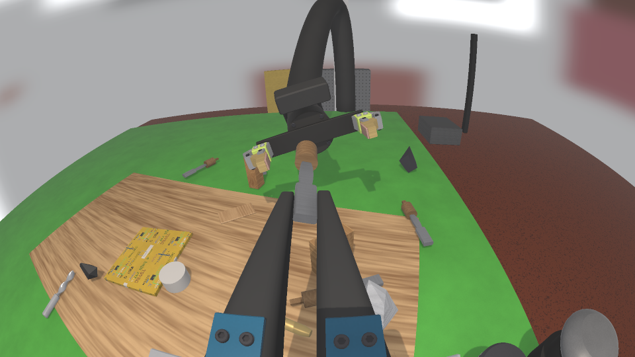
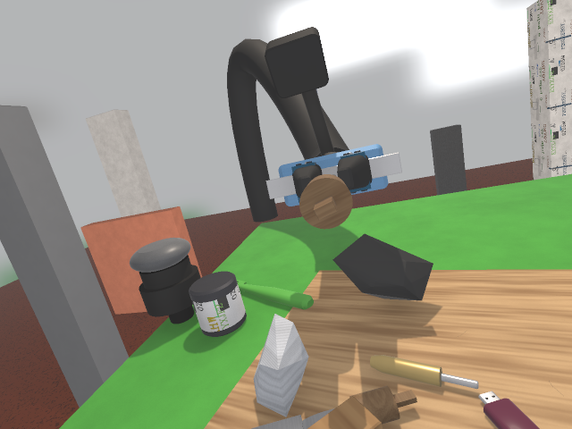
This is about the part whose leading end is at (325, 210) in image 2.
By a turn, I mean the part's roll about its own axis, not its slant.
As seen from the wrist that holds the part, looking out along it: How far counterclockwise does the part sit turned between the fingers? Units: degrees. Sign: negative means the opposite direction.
-15.4
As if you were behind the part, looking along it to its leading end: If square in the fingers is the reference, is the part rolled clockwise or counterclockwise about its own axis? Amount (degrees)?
15.4° clockwise
